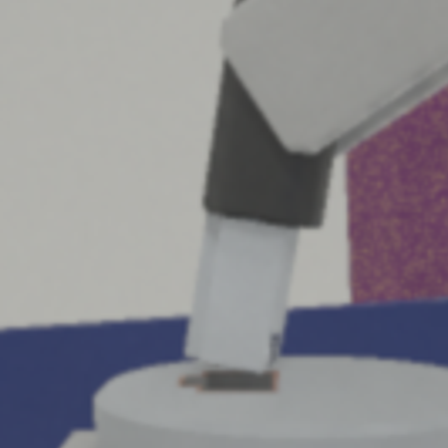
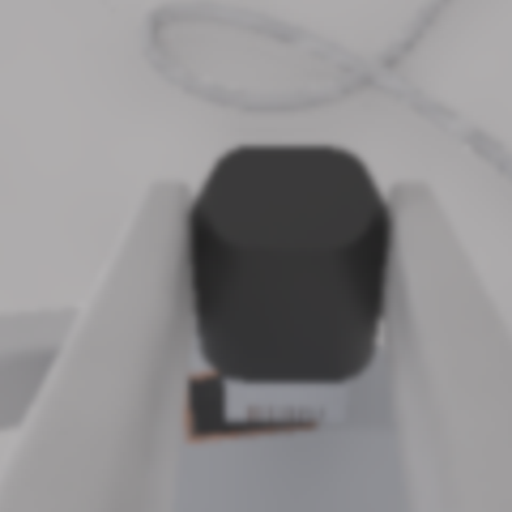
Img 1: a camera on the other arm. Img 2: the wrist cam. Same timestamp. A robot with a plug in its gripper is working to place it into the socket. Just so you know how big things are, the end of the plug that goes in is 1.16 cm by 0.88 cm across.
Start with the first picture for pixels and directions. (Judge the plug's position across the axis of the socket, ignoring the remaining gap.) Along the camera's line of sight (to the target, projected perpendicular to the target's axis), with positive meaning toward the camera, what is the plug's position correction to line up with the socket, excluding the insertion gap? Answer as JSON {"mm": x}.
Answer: {"mm": 3.9}

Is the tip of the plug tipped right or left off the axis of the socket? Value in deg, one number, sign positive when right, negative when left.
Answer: -9

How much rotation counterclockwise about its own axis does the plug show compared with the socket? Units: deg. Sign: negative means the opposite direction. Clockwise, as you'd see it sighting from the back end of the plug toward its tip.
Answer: -7

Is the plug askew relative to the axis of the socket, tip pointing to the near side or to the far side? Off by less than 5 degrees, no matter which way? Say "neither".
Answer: neither
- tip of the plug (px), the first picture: [239, 364]
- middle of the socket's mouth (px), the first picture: [239, 381]
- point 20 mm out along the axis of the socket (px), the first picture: [238, 181]
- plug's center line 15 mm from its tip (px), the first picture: [262, 220]
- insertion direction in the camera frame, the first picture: [0.00, 0.96, 0.28]
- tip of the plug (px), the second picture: [286, 390]
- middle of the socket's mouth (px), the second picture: [248, 401]
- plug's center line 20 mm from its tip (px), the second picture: [288, 304]
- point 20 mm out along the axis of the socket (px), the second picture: [230, 288]
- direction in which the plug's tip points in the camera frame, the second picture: [0.02, 0.41, 0.91]
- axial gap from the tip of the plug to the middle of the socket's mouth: 1.1 mm
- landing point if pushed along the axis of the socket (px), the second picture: [287, 396]
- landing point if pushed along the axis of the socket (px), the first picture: [239, 374]
